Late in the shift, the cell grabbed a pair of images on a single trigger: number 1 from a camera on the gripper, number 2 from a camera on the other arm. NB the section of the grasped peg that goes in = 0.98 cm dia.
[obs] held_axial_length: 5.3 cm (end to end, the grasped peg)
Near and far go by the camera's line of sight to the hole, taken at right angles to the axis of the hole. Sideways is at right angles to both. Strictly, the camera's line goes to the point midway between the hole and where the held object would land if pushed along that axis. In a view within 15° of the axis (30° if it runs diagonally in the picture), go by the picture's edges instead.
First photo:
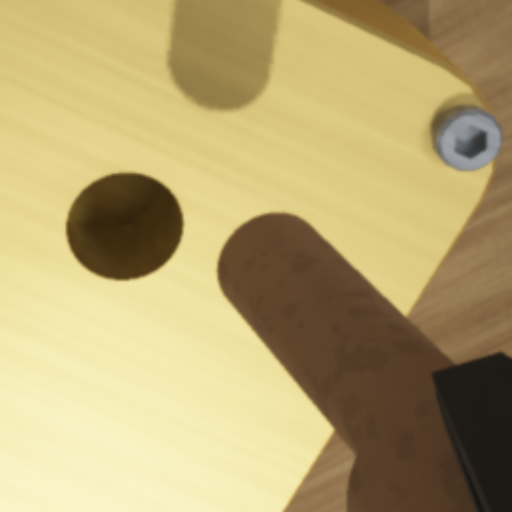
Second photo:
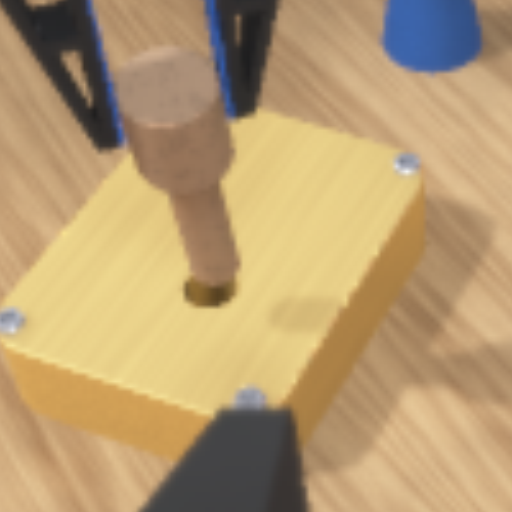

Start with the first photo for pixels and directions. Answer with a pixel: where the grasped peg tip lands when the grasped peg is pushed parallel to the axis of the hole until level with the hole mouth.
(228, 189)

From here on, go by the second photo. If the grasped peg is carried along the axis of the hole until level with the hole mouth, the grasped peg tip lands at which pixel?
(227, 322)

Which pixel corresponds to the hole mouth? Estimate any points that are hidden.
(210, 288)

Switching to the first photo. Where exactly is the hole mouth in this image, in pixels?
(124, 227)

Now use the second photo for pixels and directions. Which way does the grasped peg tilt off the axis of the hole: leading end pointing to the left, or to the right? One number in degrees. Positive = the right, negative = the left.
2

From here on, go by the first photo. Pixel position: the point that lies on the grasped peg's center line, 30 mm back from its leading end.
(428, 435)

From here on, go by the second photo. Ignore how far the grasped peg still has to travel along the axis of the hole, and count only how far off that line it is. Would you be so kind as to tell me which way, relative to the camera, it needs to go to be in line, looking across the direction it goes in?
Away from the camera

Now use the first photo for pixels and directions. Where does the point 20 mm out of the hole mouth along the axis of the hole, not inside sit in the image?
(156, 320)

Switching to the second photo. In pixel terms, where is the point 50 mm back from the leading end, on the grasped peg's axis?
(169, 98)

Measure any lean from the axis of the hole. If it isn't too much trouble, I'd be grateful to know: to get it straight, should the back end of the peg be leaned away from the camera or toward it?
Away

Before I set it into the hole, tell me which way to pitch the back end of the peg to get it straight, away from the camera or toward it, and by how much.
Away from the camera by 10°

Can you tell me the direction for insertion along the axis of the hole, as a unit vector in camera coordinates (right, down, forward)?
[-0.04, 0.59, 0.80]

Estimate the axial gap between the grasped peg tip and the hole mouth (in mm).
16 mm

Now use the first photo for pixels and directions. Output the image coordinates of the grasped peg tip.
(263, 256)

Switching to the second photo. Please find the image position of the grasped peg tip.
(216, 269)

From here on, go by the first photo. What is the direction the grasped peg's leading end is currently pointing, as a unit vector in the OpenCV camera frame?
[-0.18, -0.31, 0.93]

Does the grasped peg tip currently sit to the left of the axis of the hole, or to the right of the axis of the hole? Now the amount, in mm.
Right, 11 mm

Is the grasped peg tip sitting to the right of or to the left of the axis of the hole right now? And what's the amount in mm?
Right, 11 mm
